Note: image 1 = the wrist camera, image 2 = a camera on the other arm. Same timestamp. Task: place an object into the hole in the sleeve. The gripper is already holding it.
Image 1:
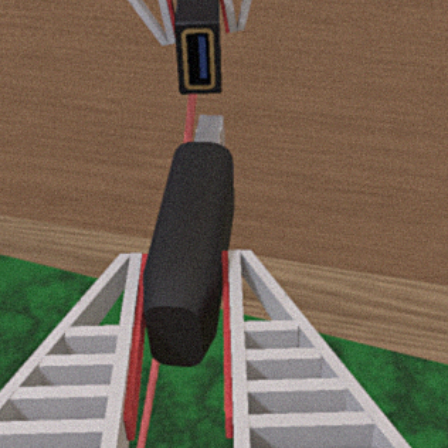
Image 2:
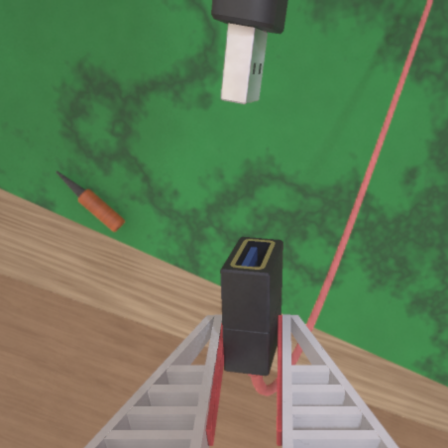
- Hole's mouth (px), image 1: (198, 59)
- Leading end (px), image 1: (213, 141)
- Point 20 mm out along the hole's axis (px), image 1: (197, 104)
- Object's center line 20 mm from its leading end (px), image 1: (199, 211)
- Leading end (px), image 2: (240, 100)
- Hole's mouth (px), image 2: (253, 253)
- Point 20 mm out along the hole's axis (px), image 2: (253, 153)
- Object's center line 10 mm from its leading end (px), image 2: (247, 39)
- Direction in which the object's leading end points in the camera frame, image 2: [-0.16, 0.90, 0.41]
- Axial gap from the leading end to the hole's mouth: 29 mm
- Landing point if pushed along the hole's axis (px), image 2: (242, 246)
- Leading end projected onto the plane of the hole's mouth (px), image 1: (212, 72)
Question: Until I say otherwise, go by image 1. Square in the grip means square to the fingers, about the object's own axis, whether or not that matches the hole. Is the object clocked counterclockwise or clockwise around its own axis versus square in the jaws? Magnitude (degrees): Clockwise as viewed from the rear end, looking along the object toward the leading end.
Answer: 0°
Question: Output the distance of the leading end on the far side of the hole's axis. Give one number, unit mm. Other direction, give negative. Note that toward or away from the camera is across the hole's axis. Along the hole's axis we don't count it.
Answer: 3
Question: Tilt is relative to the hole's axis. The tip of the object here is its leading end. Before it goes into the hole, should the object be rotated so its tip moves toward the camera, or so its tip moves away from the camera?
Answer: It should be rotated so its tip moves away from the camera.
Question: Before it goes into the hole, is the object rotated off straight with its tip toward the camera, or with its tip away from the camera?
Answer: It's rotated with its tip toward the camera.
